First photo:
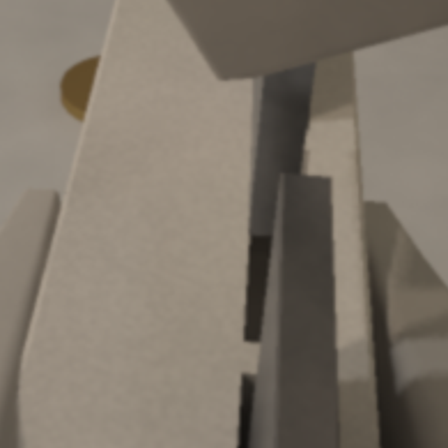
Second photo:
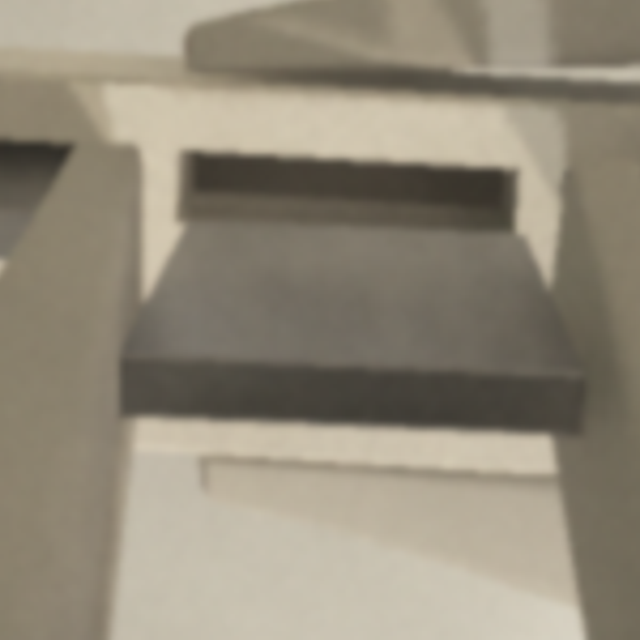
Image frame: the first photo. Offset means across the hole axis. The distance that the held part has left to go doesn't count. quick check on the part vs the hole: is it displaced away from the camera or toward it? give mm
toward the camera, 0.9 mm

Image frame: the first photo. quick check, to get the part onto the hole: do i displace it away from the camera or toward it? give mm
away from the camera, 0.9 mm

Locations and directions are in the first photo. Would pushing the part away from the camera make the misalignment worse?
No

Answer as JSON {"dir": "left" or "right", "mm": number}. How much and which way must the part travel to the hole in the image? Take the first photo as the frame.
{"dir": "right", "mm": 1.8}
